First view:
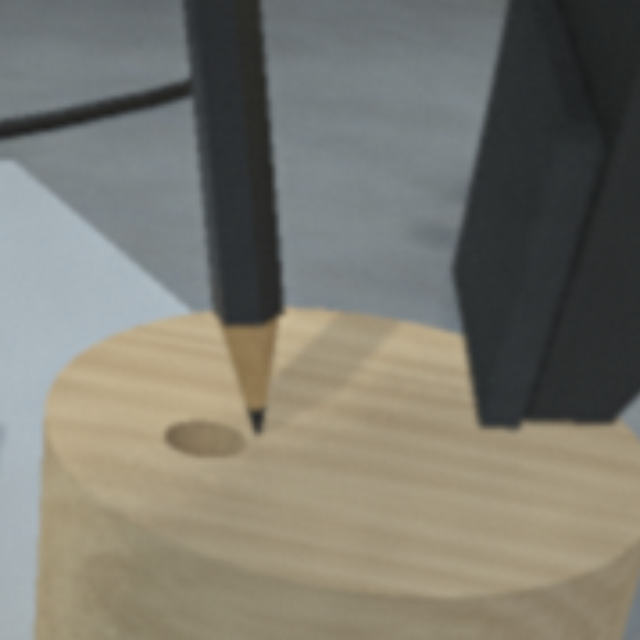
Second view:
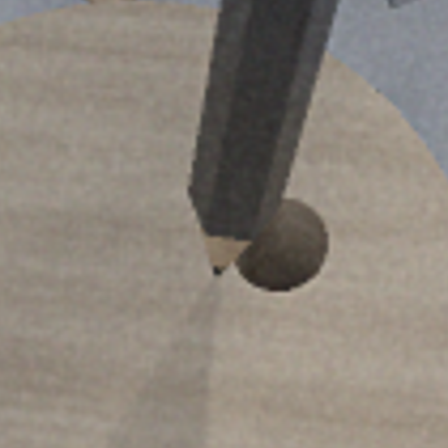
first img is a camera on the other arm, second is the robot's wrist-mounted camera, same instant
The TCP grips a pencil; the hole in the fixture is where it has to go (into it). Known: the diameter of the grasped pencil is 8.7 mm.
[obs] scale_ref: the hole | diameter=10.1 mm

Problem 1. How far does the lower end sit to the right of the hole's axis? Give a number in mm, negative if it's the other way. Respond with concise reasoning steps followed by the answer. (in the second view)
Lower end at [217, 272], hole at [279, 243]
Gap along the axis ≈ 0.2 mm
Pushed straight in, it lands at [218, 273]
Its miss has a component of 65.7 px to the left
Scale that way ≈ 9.89 px/mm
Offset = 65.7 / 9.89 = 6.6 mm
Answer: -6.6
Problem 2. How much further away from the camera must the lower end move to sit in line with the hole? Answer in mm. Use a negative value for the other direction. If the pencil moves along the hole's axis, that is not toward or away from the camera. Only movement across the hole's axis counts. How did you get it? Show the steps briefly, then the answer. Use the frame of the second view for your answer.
The second view: lower end at [217, 272], hole at [279, 243]
The first view: lower end at [258, 433], hole at [205, 439]
Let g be the gap along the axis, d the offset away from the second view's camera, and s the offset to the right in the second view
s ≈ -6.6 mm
In the second view it looks -1.9 mm out along the axis: 0.39 g + 0.92 d + 0.05 s = -1.9
In the first view it looks 1.3 mm out along the axis: 0.89 g - 0.44 d - 0.05 s = 1.3
Solving: g = 0.2 mm, d = -1.8 mm
Answer: 1.8
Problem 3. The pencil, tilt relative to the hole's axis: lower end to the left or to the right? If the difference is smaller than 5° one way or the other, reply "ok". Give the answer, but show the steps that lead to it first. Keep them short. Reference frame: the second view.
Lower end at [217, 272]
30 mm back along its center line: [251, 125]
If it were straight, that would be at [189, 133]
The difference has a component of 62.4 px to the right
At about 11.89 px/mm, that's 62.4 / 11.89 = 5.2 mm
Its upper end leans asin(5.2 / 30) = 10° that way, so its lower end points to the left
Answer: left
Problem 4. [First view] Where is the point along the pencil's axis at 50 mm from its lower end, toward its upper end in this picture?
[224, 31]
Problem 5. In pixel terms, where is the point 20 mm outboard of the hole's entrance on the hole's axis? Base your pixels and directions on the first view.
[220, 285]
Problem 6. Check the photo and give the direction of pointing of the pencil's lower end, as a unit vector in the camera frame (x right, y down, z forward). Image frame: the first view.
[0.11, 0.85, 0.52]
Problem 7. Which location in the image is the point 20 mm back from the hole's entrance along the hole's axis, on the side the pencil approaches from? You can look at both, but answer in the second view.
[269, 155]
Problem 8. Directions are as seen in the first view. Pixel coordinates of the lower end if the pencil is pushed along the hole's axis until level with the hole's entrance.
[257, 435]
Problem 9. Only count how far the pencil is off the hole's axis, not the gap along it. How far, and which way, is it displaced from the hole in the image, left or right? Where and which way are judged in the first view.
6.3 mm right
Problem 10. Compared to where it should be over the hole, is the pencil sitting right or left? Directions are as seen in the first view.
right
